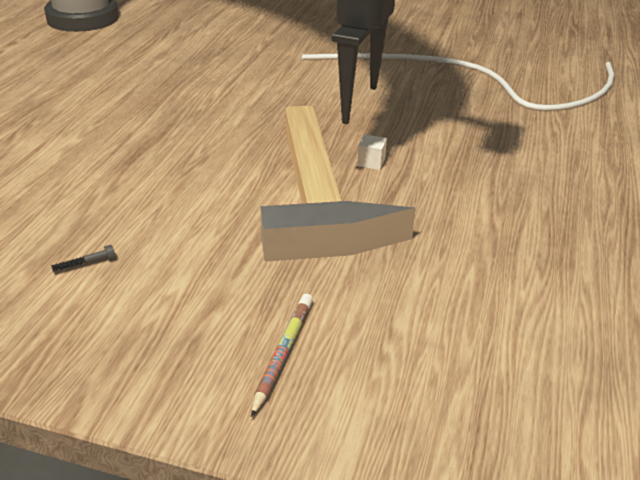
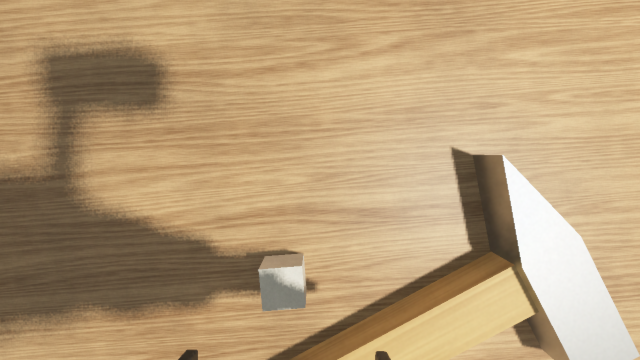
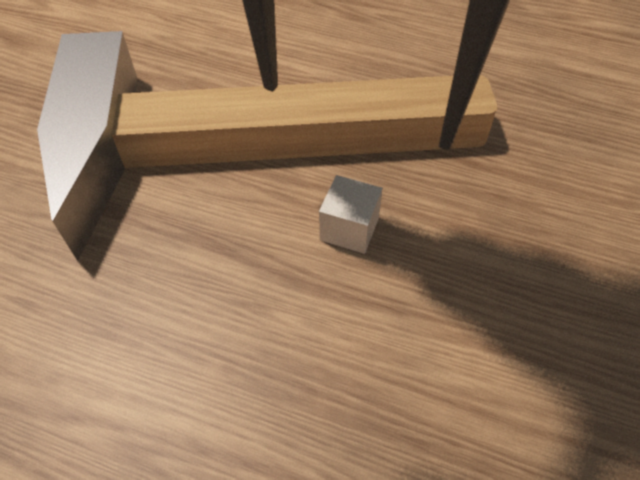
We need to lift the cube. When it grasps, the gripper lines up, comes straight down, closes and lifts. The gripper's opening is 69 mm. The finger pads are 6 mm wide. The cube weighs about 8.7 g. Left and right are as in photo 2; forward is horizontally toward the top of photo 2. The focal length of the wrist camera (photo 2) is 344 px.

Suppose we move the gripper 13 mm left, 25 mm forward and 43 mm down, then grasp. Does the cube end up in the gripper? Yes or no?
No

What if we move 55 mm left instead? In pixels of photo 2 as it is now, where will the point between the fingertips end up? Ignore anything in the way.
(145, 356)

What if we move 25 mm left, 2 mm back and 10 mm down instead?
(229, 347)

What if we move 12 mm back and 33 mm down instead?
(293, 339)

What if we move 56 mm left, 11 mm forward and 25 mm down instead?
(169, 302)
